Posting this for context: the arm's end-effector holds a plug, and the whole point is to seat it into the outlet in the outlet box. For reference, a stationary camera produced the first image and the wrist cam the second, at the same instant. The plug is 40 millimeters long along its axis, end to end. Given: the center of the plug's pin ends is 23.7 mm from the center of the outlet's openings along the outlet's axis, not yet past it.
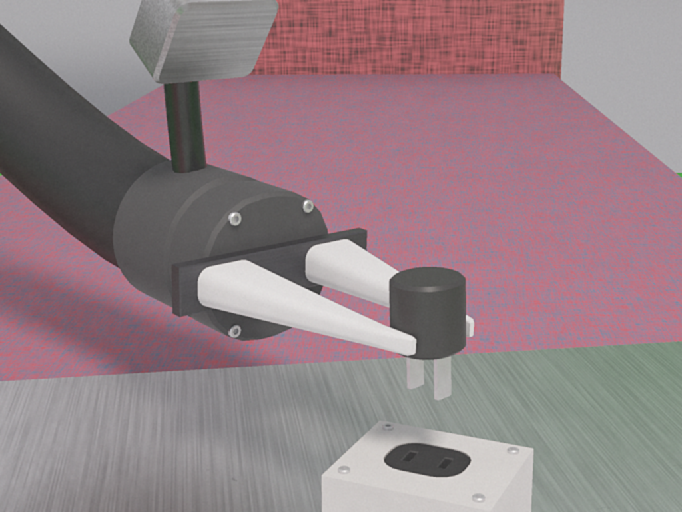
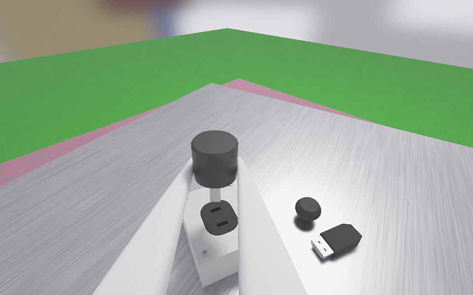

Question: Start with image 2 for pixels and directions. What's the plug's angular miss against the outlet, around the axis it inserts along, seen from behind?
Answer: 24 degrees clockwise
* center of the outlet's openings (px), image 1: (427, 459)
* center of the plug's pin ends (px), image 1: (429, 392)
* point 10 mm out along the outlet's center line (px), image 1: (427, 431)
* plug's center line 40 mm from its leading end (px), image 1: (427, 276)
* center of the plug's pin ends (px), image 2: (216, 193)
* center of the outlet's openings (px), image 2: (218, 216)
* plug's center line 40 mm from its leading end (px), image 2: (214, 141)
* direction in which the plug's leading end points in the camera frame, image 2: [-0.04, 0.80, 0.60]
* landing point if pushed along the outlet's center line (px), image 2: (217, 216)
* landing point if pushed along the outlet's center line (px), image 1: (428, 458)
